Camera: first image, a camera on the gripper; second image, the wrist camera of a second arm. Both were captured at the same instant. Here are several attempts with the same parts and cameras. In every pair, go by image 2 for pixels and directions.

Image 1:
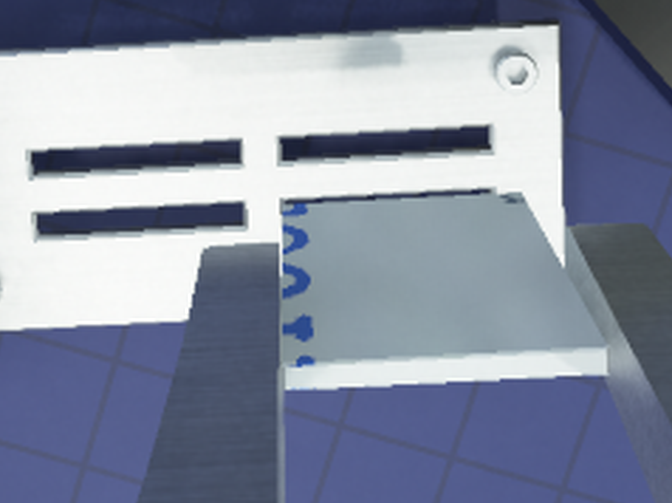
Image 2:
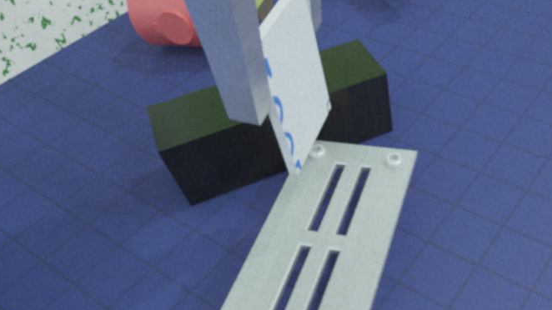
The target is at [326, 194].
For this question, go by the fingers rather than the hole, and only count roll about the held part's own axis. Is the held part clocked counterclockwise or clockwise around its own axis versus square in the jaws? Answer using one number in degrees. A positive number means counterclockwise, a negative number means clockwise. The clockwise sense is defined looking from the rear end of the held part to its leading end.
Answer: 0
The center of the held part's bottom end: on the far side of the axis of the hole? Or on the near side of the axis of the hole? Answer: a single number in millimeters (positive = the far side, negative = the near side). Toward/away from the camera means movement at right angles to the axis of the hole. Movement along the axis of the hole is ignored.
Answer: 0.0
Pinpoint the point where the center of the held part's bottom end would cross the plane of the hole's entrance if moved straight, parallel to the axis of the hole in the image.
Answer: [326, 194]

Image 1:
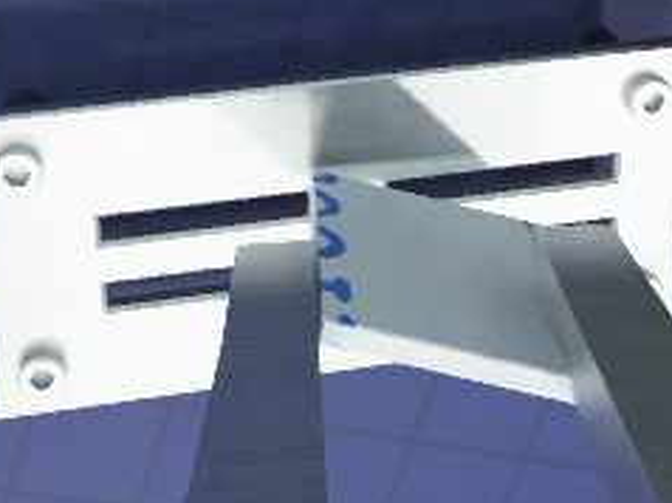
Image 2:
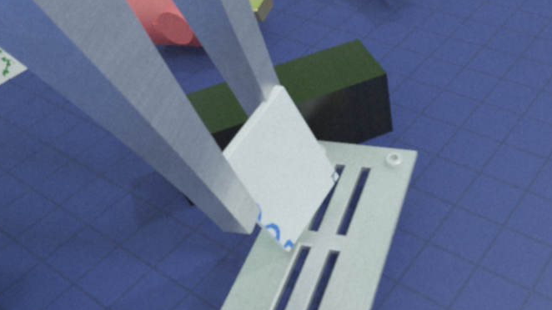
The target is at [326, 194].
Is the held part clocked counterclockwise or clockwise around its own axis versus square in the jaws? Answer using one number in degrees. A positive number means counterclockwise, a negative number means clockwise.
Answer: -17
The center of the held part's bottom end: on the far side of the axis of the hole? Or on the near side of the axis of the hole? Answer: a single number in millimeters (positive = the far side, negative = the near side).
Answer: -7.8
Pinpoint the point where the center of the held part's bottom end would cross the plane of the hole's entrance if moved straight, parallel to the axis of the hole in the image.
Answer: [314, 220]
